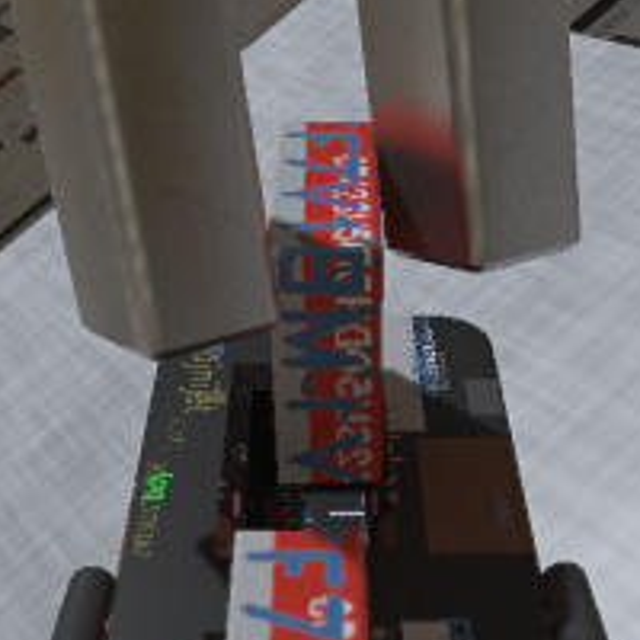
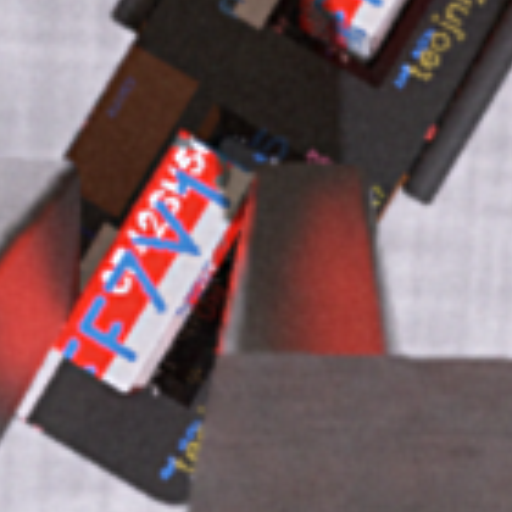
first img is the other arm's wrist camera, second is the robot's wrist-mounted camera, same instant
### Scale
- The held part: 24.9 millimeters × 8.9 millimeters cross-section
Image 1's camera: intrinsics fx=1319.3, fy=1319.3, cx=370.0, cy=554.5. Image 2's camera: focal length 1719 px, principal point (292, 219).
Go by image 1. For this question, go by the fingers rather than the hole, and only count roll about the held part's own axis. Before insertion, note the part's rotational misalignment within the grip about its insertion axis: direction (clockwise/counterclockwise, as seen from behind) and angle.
Clockwise, 30°
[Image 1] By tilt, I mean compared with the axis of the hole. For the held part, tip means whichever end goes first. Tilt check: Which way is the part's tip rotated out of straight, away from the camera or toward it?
The tip is rotated 3° away from the camera.
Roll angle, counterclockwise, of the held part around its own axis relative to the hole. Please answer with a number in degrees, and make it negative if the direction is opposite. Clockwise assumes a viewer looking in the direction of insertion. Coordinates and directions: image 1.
0
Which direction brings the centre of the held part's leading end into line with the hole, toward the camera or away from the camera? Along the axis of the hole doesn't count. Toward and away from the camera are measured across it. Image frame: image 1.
Toward
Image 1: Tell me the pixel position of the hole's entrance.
(306, 445)
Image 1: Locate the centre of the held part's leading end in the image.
(330, 406)
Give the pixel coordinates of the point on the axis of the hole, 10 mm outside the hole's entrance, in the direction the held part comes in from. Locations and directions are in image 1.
(304, 350)
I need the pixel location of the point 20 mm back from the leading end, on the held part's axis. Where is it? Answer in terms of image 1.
(325, 207)
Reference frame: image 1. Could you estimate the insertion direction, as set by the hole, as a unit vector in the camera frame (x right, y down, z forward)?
[-0.01, 0.79, 0.61]
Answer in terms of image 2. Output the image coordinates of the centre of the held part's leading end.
(165, 274)
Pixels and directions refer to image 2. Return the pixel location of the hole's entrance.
(202, 254)
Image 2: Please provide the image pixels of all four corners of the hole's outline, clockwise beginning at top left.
(221, 125), (307, 176), (182, 385), (96, 333)
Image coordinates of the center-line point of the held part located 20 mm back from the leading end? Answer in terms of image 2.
(155, 262)
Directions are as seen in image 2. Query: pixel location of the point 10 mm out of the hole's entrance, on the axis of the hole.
(196, 250)
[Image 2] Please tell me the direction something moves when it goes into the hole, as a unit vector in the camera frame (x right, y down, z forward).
[0.01, 0.06, 1.00]
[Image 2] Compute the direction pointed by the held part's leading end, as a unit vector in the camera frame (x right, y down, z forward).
[-0.02, 0.09, 1.00]
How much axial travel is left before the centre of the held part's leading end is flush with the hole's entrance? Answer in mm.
2 mm
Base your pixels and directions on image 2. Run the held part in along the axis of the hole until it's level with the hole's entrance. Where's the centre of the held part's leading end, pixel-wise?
(166, 275)
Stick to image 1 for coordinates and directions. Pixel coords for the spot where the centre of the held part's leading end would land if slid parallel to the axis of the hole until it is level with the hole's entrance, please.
(330, 422)
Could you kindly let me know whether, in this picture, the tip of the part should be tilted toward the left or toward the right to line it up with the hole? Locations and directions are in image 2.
The tip should be tilted toward the right.
